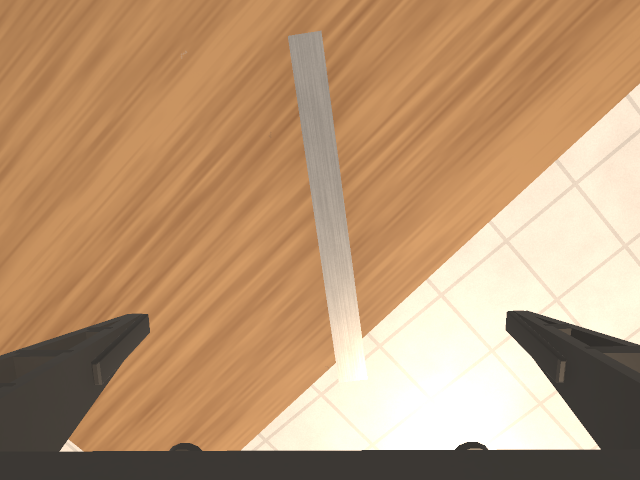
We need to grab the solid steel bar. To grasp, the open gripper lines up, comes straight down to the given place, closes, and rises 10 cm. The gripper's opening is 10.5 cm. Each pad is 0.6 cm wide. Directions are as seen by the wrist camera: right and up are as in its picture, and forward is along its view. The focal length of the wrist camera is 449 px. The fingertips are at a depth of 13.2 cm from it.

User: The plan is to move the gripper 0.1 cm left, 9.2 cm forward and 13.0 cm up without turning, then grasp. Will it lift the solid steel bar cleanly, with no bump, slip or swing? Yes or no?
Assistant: No

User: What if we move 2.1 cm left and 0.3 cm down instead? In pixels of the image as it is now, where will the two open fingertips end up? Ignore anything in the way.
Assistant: [79, 331] and [434, 329]

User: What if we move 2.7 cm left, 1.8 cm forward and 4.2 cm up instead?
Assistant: [89, 189] and [401, 186]

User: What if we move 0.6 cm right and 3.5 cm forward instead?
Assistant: [200, 305] and [482, 303]

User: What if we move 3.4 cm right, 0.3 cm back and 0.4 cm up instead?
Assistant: [264, 309] and [628, 306]

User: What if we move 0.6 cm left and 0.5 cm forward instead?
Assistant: [136, 319] and [479, 316]

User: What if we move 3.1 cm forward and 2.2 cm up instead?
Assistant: [181, 247] and [470, 244]

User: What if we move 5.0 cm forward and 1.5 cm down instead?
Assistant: [196, 337] and [454, 335]
